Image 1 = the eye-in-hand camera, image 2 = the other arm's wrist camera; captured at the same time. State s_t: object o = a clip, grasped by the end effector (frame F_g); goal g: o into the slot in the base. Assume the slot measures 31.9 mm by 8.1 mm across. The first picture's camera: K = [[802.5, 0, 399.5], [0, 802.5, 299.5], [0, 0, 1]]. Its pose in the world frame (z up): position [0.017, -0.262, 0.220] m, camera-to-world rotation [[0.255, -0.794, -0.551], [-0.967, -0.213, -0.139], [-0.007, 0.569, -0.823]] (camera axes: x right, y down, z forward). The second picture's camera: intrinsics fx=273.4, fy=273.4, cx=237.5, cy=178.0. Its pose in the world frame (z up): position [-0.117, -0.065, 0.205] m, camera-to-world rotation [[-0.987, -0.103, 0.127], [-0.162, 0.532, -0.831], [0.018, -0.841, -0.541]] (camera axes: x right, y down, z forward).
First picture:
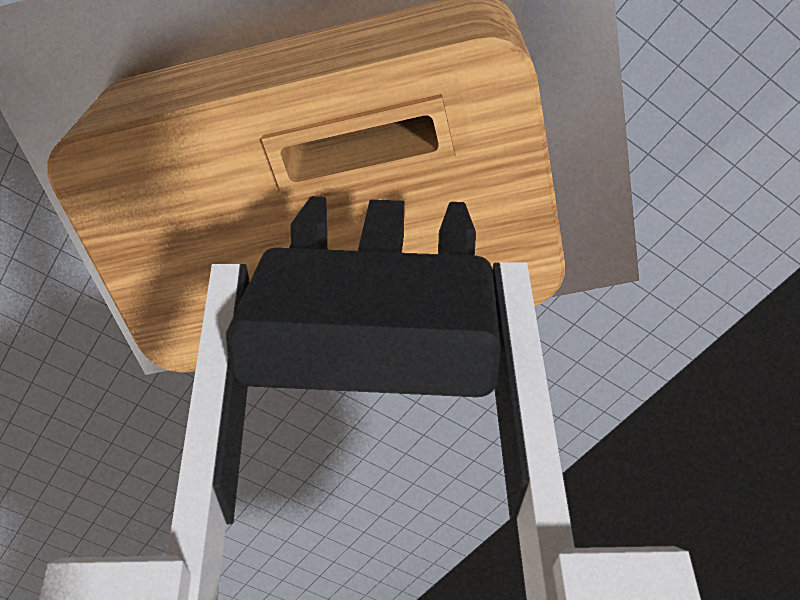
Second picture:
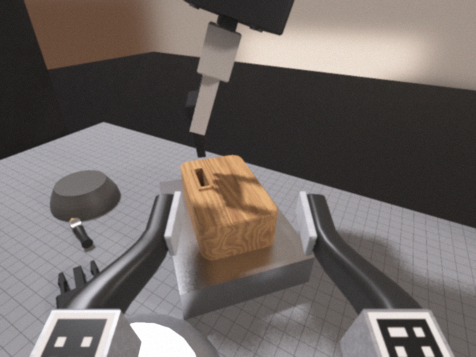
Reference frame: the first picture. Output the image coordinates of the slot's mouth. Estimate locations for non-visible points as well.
(359, 149)
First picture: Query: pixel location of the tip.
(387, 217)
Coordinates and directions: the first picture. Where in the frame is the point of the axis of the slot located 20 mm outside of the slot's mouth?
(353, 194)
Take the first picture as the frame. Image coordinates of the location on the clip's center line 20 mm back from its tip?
(378, 267)
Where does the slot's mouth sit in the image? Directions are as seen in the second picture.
(201, 176)
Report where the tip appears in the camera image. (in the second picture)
(202, 149)
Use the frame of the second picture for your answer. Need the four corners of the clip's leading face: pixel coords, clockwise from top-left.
(198, 142), (206, 141), (205, 157), (197, 157)
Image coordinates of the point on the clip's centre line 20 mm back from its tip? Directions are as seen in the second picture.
(198, 129)
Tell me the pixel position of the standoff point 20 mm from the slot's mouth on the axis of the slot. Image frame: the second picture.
(200, 157)
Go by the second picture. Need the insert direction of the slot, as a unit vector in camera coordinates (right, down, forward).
[-0.02, 0.84, 0.54]
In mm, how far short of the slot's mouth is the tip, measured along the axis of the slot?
25.2 mm
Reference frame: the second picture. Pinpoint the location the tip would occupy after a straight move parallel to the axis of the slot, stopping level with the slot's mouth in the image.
(203, 173)
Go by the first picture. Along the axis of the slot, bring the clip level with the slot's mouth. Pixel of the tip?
(389, 157)
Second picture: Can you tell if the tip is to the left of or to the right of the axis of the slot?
Right
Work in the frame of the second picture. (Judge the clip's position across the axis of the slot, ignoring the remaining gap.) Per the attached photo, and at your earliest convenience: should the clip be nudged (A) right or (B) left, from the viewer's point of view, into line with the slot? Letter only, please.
B
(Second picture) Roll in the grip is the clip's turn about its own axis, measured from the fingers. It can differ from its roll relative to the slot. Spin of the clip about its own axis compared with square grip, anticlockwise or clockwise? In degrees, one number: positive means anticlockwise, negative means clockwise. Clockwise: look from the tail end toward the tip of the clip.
0
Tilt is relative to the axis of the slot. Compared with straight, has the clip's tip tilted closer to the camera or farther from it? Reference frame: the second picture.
Farther from the camera.
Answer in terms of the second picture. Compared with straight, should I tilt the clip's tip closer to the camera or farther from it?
Closer to the camera.
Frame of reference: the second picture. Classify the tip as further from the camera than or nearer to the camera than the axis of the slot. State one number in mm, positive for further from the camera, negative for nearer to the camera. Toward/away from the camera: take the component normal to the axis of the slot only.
+6.1
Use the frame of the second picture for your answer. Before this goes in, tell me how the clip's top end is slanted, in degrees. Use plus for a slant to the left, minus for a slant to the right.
+6°
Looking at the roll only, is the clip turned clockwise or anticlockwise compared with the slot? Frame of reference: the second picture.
Clockwise
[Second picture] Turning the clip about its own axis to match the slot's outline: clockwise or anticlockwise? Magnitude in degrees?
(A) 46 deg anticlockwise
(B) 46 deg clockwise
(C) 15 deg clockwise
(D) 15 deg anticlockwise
D
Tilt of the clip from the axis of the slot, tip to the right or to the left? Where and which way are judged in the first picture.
Right
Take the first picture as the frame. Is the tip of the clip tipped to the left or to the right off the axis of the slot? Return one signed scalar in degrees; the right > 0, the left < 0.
+3
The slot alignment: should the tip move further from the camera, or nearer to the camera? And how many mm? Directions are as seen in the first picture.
1.3 mm nearer
